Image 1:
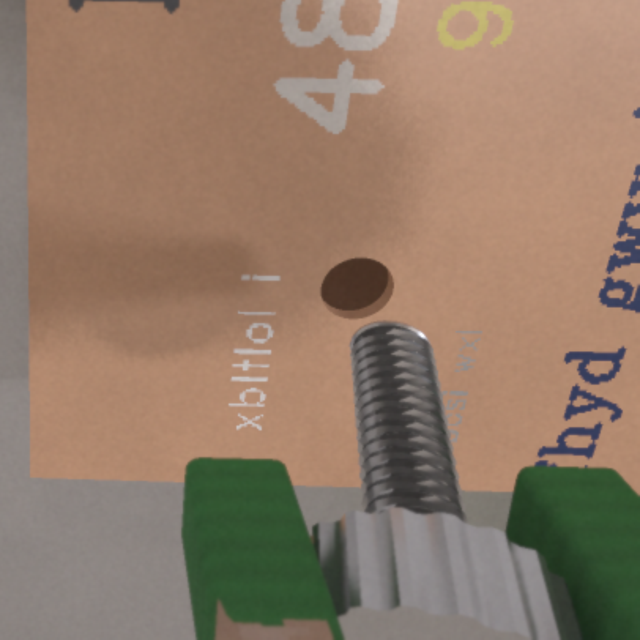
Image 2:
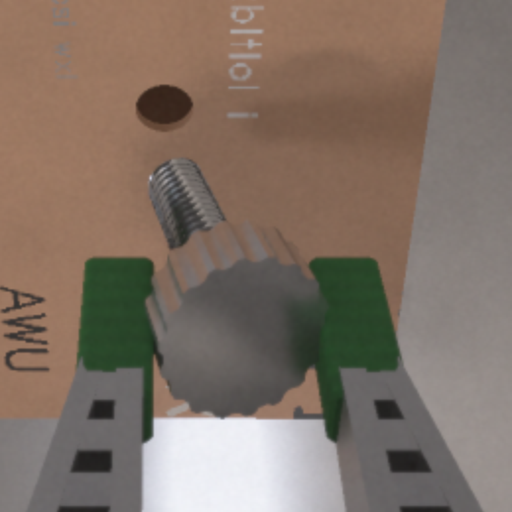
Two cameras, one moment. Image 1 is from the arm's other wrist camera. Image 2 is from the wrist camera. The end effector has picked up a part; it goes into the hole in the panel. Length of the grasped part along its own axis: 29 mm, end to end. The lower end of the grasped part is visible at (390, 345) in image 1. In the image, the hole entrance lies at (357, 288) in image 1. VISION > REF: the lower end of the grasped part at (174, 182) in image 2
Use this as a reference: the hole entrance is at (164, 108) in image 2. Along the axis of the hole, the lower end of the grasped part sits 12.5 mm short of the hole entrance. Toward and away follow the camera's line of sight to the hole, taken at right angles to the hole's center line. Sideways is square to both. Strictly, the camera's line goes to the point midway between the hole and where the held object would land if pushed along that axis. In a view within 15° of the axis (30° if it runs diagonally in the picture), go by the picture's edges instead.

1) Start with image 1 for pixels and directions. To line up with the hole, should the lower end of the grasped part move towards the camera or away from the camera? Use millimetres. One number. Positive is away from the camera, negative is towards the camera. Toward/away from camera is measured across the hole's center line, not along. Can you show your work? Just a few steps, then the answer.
Image 1: leading end at (390, 345), hole at (357, 288)
Image 2: leading end at (174, 182), hole at (164, 108)
Let g be the gap along the axis, d the offset away from image 1's camera, and s the offset to the right in image 1
s ≈ 0.0 mm
In image 1 it looks 6.2 mm out along the axis: 0.64 g + 0.77 d = 6.2
In image 2 it looks 9.6 mm out along the axis: 0.64 g - 0.65 d + 0.4 s = 9.6
Solving: g = 12.6 mm, d = -2.4 mm
Answer: 2.4

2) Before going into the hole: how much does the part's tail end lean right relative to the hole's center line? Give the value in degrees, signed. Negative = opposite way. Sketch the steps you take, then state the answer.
Leading end at (390, 345)
20 mm back along its center line: (418, 547)
If it were straight, that would be at (495, 523)
The difference has a component of 80.1 px left
At about 13.06 px/mm, that's 80.1 / 13.06 = 6.1 mm
Its tail end leans asin(6.1 / 20) = 18° that way, so its leading end points right
Answer: -18

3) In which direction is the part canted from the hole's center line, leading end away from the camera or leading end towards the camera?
Towards
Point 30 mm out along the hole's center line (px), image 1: (489, 513)
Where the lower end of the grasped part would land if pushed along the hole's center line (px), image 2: (173, 119)
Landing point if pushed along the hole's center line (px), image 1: (348, 274)
